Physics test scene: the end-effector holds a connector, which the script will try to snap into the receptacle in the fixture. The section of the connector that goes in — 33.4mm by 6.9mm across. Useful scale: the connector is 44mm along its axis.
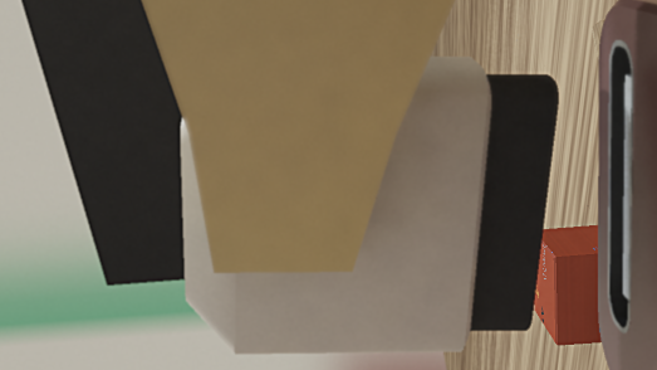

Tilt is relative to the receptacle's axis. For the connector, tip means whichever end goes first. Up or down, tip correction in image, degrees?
Up 4°
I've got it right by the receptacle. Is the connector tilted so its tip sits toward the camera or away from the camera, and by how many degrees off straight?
Tip away from the camera, 6°
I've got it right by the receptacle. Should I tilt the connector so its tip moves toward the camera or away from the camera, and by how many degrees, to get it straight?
Tip toward the camera, 6°
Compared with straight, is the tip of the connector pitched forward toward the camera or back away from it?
The tip is pitched back away from the camera.
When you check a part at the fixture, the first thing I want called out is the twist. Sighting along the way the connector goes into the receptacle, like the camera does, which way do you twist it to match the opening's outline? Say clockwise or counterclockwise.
counterclockwise
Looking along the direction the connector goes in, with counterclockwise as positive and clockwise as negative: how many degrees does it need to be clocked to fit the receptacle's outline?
5°
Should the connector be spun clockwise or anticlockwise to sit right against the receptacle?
anticlockwise
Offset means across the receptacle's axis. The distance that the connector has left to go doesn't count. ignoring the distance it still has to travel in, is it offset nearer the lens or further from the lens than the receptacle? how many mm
further from the lens, 7.4 mm
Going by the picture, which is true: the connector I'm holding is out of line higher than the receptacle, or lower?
lower
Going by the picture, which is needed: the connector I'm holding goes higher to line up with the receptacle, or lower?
higher
